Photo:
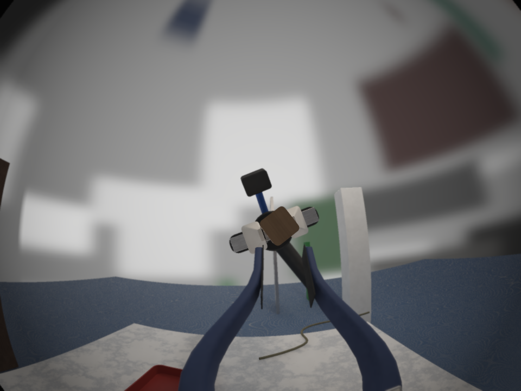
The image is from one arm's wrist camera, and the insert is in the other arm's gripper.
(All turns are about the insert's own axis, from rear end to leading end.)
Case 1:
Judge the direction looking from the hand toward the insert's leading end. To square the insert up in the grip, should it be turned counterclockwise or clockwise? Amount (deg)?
counterclockwise, 17°
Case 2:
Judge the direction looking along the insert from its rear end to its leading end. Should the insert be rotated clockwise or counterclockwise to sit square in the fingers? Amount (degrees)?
counterclockwise, 17°
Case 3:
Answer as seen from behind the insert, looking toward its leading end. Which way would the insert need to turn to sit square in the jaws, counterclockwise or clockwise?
counterclockwise
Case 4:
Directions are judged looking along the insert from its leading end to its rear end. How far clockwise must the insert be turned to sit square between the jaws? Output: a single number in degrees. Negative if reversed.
17
